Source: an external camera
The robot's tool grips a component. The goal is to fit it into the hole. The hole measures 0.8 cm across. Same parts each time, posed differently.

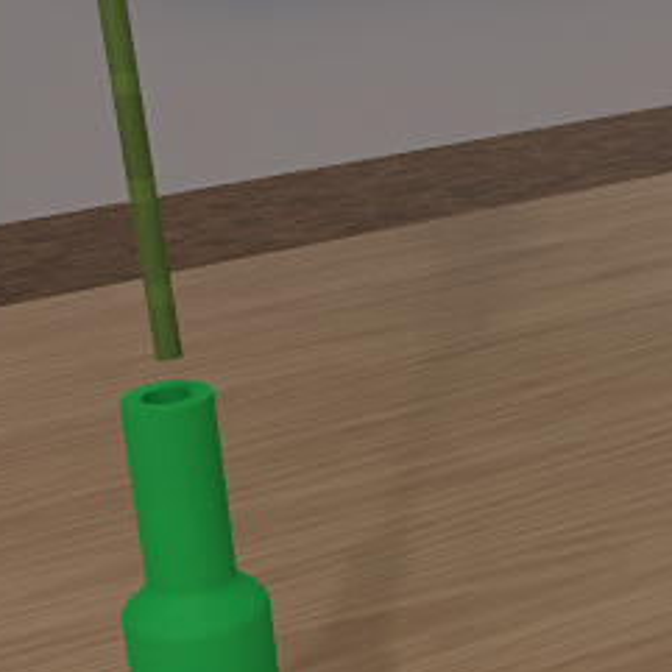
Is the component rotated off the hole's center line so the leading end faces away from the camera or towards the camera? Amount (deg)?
Towards, 3 deg
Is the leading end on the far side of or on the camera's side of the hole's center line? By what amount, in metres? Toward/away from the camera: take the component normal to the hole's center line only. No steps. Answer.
Far side, 0.0006 m
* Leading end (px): x=169, y=357
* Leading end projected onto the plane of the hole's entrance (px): x=174, y=393

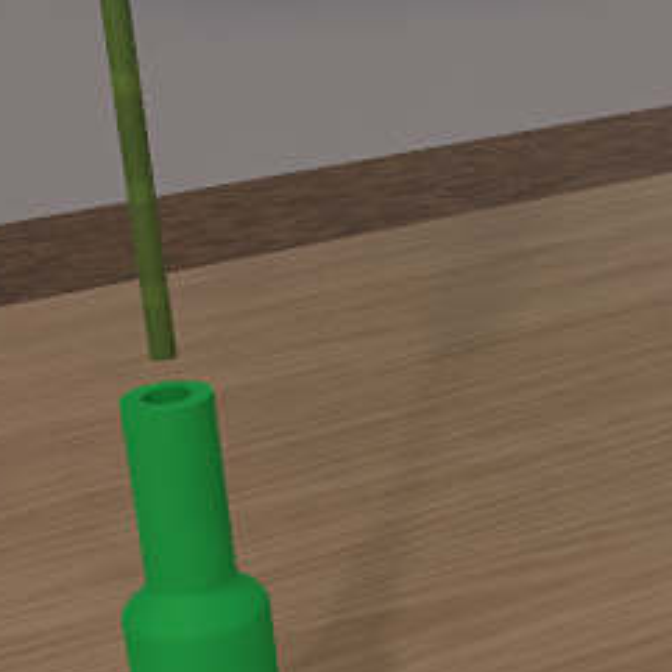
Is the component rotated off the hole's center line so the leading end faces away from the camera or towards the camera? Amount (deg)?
0 deg
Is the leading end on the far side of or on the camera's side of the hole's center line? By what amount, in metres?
Far side, 0.0002 m
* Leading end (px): x=163, y=357
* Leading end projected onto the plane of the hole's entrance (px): x=168, y=394

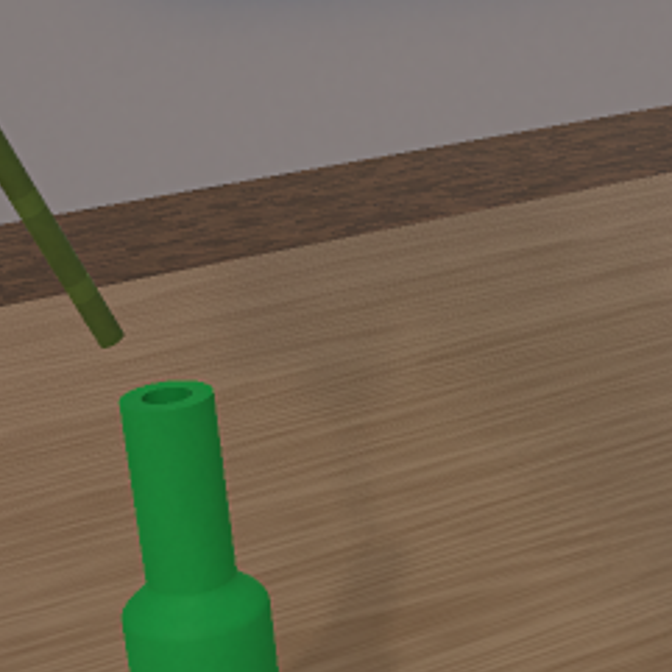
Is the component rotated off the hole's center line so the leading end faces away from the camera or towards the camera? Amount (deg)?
Away, 16 deg
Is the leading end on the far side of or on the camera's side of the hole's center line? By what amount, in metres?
Camera's side, 0.0020 m
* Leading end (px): x=111, y=338
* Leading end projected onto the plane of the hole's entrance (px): x=121, y=405

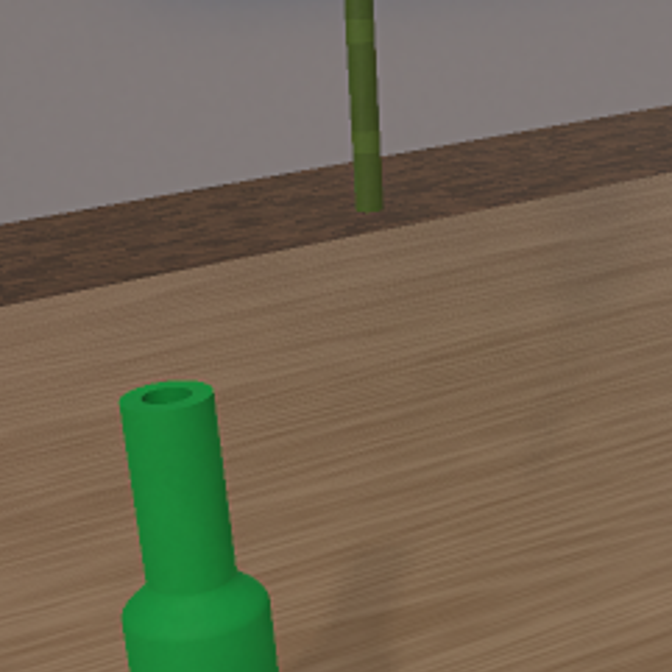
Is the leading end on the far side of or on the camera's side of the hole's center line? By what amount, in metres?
Camera's side, 0.0045 m
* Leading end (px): x=369, y=209
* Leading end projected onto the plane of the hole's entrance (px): x=385, y=380

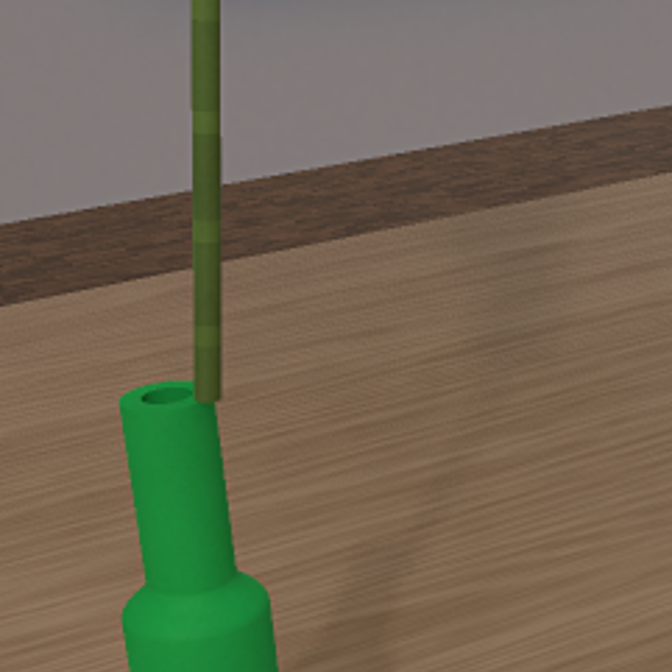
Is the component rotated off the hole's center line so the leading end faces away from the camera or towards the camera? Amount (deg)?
Towards, 1 deg
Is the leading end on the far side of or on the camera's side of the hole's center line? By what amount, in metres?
Camera's side, 0.0054 m
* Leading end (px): x=208, y=398
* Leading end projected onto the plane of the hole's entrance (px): x=208, y=401

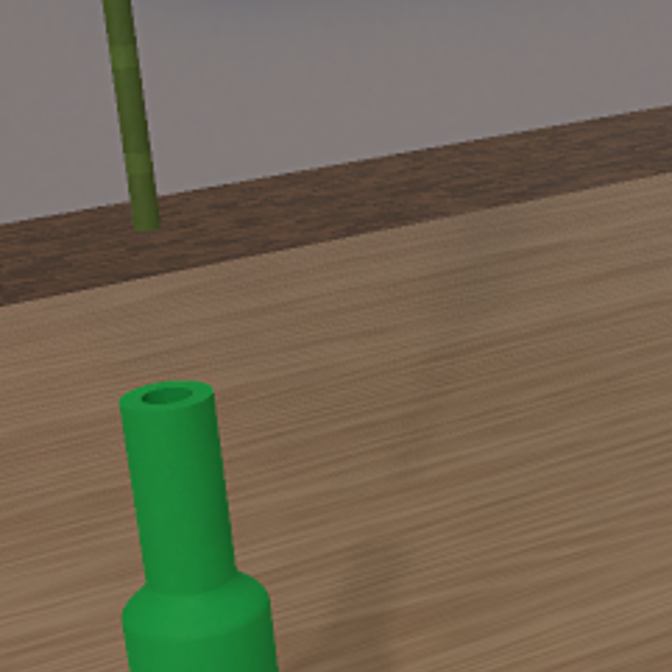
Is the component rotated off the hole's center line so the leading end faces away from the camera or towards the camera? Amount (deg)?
0 deg
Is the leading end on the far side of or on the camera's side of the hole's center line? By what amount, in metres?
Far side, 0.0063 m
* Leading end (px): x=147, y=227
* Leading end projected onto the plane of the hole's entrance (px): x=169, y=382

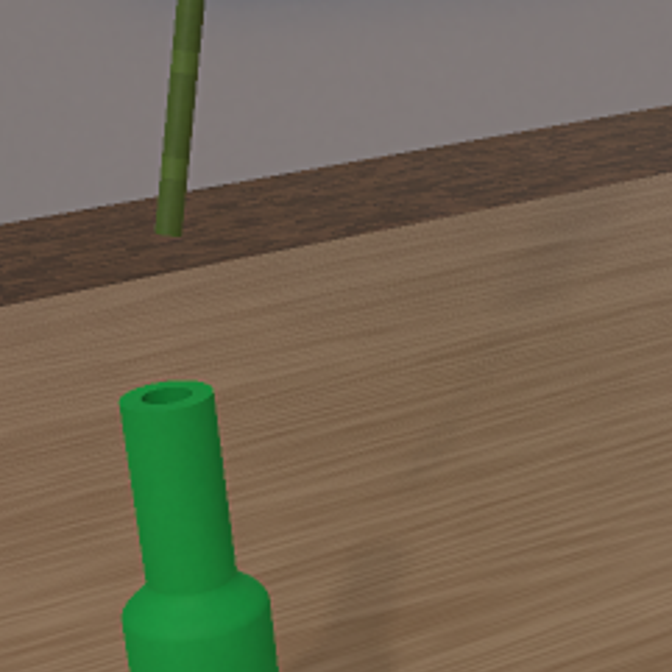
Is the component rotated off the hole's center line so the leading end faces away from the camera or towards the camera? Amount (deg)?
Towards, 5 deg
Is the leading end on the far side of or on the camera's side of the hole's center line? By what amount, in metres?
Far side, 0.0063 m
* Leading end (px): x=168, y=234
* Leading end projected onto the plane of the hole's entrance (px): x=187, y=380
